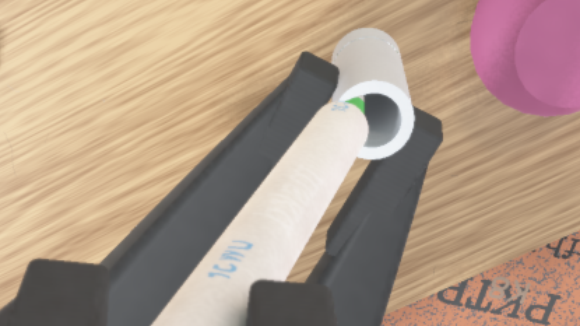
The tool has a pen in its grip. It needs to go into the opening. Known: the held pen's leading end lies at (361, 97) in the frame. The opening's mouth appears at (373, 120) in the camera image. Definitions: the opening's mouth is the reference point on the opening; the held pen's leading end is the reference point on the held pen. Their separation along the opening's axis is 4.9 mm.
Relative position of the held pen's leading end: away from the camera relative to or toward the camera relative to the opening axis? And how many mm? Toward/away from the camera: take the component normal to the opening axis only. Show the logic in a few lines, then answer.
Leading end at (361, 97), opening at (373, 120)
Gap along the axis ≈ 4.9 mm
Pushed straight in, it lands at (360, 90)
Its miss has a component of 31.4 px toward the camera
Scale that way ≈ 4.93 px/mm
Offset = 31.4 / 4.93 = 6.4 mm
So: Toward, 6.4 mm
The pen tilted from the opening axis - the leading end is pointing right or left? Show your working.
Leading end at (361, 97)
50 mm back along its center line: (310, 172)
If it were straight, that would be at (370, 186)
The difference has a component of 57.6 px left
At about 6.51 px/mm, that's 57.6 / 6.51 = 8.8 mm
Its rear end leans asin(8.8 / 50) = 10° that way, so its leading end points right
So: Right
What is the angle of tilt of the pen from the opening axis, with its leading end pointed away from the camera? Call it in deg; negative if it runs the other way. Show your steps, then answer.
Leading end at (361, 97)
50 mm back along its center line: (310, 172)
If it were straight, that would be at (370, 186)
The difference has a component of 19.4 px toward the camera
At about 6.11 px/mm, that's 19.4 / 6.11 = 3.2 mm
Its rear end leans asin(3.2 / 50) = 4° that way, so its leading end points away from the camera
So: 4
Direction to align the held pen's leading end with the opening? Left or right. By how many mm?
Right, 1.7 mm
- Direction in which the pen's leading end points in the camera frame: [0.29, -0.41, 0.86]
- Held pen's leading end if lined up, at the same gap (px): (374, 127)
